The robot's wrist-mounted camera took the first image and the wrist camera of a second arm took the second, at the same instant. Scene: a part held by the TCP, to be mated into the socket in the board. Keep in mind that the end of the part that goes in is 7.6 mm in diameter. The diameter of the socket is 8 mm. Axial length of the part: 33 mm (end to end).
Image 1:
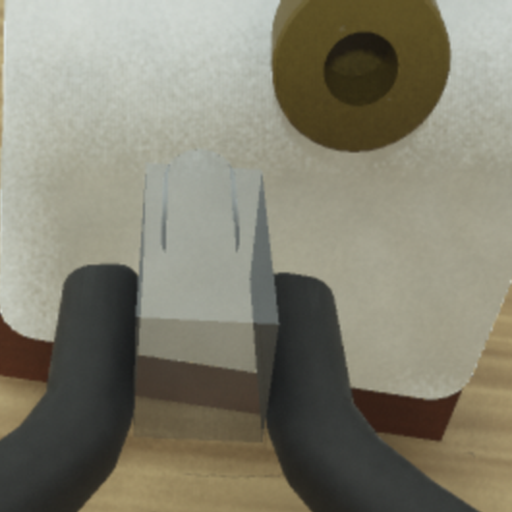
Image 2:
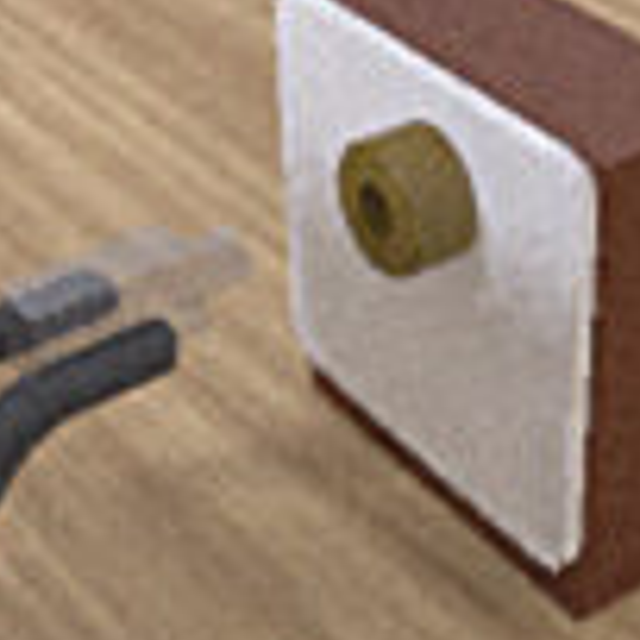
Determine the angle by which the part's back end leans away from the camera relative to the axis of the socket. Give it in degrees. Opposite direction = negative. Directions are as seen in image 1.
1
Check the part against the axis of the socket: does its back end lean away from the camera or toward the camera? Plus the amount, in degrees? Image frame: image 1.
1° away
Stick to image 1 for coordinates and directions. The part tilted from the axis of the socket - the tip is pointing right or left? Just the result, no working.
Left
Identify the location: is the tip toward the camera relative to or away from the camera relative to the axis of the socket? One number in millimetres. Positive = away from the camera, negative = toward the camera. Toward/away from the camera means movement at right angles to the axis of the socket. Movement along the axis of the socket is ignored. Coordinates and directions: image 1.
5.8
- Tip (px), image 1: (199, 181)
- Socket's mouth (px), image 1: (361, 69)
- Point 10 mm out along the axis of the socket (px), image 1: (368, 107)
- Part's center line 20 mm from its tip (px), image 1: (201, 289)
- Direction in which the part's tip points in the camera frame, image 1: [-0.02, -0.68, 0.73]
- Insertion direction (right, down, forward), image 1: [0.03, -0.67, 0.74]
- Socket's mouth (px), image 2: (375, 211)
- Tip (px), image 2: (237, 251)
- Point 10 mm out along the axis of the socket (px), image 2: (310, 235)
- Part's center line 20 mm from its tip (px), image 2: (110, 306)
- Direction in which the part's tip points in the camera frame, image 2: [0.71, -0.33, 0.62]
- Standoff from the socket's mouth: 12.4 mm
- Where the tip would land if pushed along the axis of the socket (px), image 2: (314, 222)
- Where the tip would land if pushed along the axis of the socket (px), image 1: (204, 130)
